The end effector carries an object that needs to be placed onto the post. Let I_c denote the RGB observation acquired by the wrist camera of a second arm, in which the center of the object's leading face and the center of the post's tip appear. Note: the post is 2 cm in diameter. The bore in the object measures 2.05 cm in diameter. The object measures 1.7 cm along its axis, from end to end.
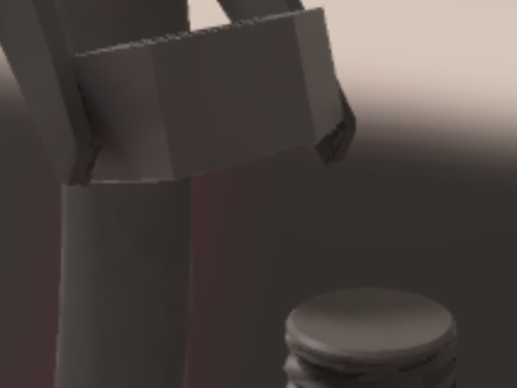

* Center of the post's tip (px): [371, 316]
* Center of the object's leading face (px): [221, 150]
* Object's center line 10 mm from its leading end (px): [208, 80]
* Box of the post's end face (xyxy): [292, 288, 451, 350]
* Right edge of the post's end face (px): [450, 315]

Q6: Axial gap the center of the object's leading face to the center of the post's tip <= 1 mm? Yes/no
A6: No
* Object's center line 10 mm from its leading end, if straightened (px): [222, 79]
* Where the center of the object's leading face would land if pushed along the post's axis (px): [220, 240]

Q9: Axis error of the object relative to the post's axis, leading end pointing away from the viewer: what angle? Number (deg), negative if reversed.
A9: -3.8

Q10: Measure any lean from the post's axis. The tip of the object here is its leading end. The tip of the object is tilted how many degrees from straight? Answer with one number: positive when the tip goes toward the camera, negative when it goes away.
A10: +3.8°

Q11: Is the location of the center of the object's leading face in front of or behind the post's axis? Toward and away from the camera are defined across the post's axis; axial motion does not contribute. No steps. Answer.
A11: Behind

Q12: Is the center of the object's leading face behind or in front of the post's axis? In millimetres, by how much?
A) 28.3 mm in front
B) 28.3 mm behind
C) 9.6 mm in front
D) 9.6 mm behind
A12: B

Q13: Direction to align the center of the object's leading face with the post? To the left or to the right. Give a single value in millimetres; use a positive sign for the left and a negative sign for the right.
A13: -19.0

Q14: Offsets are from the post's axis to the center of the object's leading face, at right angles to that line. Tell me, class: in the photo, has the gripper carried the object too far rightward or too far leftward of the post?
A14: It has carried it too far leftward.

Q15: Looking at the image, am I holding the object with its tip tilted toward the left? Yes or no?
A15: No

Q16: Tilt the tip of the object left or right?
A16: Left
